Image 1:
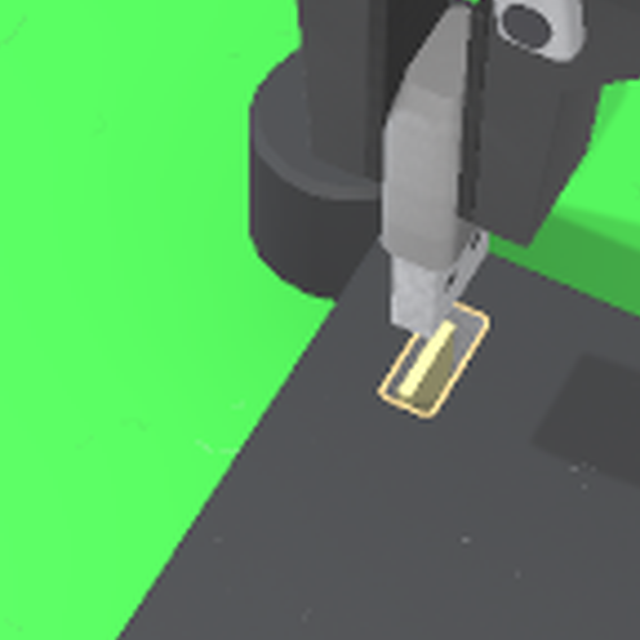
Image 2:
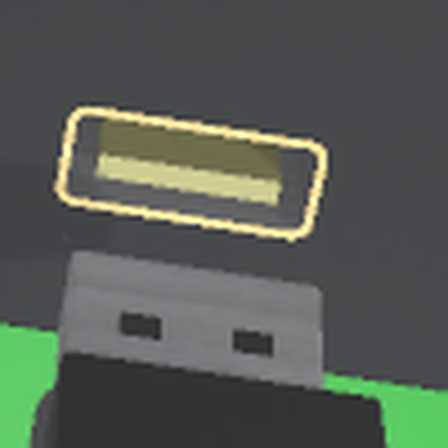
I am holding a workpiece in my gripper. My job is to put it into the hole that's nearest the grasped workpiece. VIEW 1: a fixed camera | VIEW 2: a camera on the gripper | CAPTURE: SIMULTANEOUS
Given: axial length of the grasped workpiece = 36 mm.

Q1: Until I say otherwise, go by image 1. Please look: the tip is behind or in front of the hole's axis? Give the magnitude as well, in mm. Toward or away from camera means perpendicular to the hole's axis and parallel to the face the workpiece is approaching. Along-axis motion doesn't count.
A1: 0.0 mm
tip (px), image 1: (439, 286)
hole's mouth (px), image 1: (435, 356)
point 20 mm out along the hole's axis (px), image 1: (442, 235)
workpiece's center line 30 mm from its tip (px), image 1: (451, 91)
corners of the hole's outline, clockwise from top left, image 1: (440, 300), (487, 320), (429, 415), (381, 394)
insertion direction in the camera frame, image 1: [-0.05, 0.64, 0.76]
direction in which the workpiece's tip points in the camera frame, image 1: [-0.05, 0.64, 0.77]
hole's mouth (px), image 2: (191, 173)
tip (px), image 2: (188, 303)
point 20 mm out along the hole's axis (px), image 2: (187, 405)
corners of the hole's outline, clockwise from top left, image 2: (78, 112), (321, 150), (301, 232), (63, 195)
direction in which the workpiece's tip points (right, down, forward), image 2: [0.03, -0.56, 0.83]
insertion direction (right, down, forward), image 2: [0.03, -0.56, 0.83]
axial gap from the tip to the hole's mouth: 11.8 mm
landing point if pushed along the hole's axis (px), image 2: (191, 173)
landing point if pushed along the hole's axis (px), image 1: (435, 356)
